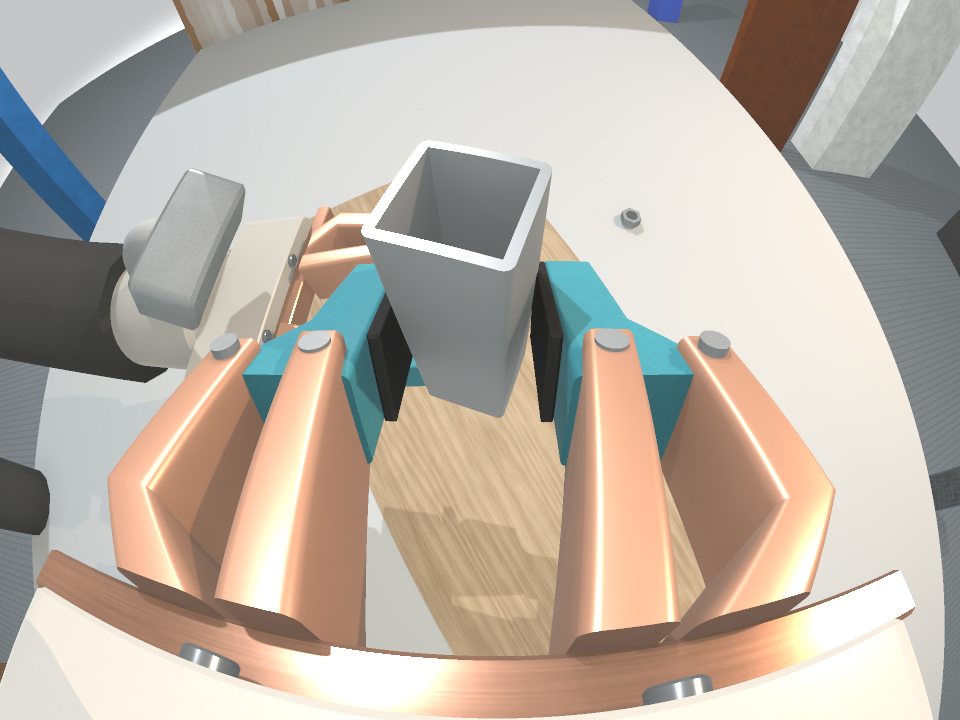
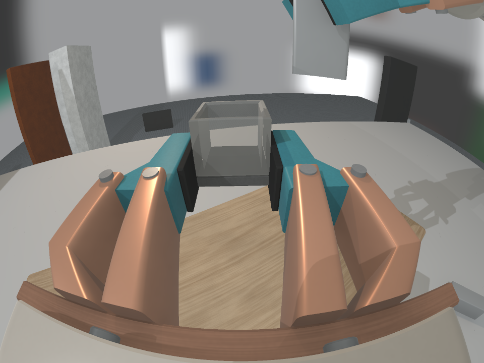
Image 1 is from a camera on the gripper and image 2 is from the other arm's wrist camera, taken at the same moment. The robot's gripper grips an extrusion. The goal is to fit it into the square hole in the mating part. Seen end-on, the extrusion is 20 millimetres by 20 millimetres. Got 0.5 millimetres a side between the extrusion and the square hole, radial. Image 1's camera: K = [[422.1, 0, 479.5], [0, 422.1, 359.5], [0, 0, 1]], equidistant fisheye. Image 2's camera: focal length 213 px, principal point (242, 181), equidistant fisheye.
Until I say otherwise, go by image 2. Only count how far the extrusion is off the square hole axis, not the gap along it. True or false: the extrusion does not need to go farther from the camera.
True

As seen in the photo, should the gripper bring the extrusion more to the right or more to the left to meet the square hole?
It should bring it more to the left.

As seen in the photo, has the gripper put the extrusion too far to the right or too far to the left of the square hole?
It has put it too far to the right.

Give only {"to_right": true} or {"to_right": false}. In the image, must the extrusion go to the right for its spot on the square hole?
{"to_right": false}
